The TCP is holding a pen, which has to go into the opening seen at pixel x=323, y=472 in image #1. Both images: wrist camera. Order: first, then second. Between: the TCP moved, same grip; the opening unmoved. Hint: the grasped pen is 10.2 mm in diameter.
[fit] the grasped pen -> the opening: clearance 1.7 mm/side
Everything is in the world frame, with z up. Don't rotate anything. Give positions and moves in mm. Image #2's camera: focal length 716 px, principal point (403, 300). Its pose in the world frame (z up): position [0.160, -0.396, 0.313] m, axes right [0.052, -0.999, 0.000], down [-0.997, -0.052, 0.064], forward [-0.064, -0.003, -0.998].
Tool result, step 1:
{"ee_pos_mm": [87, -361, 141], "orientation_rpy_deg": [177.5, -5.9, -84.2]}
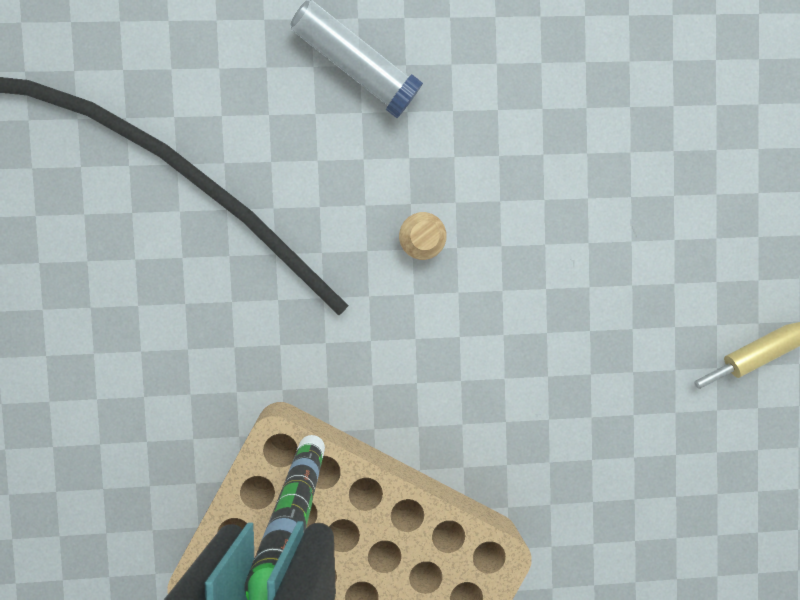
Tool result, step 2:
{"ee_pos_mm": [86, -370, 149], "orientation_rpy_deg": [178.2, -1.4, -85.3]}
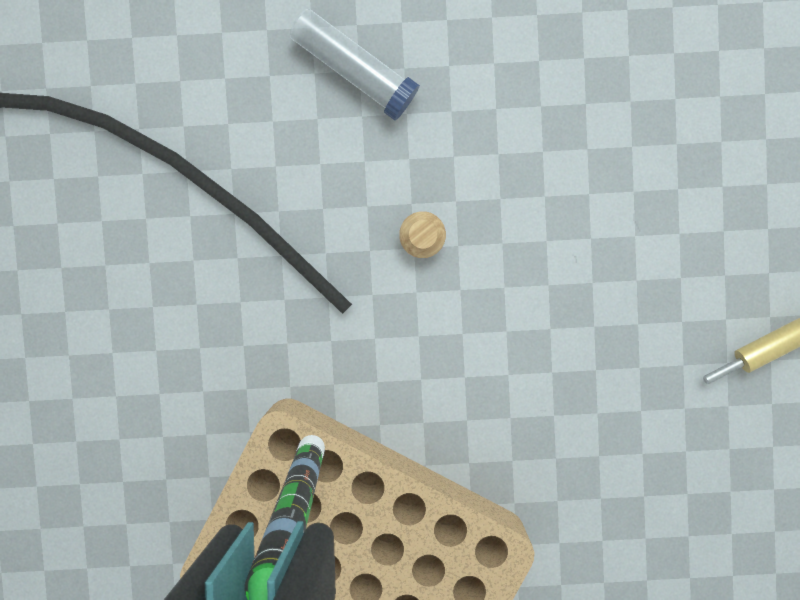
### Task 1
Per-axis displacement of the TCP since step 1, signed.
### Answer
[-1, -9, 8]

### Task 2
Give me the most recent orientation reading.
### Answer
[178.2, -1.4, -85.3]
